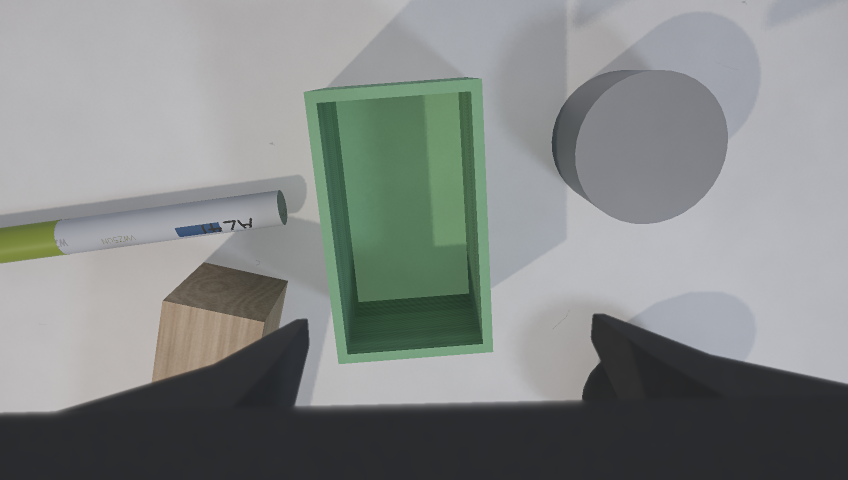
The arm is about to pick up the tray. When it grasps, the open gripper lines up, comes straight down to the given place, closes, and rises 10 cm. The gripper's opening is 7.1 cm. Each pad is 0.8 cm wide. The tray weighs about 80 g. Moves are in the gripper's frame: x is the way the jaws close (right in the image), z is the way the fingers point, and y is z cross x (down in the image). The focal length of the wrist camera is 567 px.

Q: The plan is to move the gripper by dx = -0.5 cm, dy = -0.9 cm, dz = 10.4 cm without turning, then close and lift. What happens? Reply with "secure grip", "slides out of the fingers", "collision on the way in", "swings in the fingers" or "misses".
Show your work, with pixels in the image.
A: Open fingertips: (337, 204) and (505, 202)
Their height above the table: 2.8 cm
Way in: a finger hits the tray at (328, 229).
Answer: collision on the way in
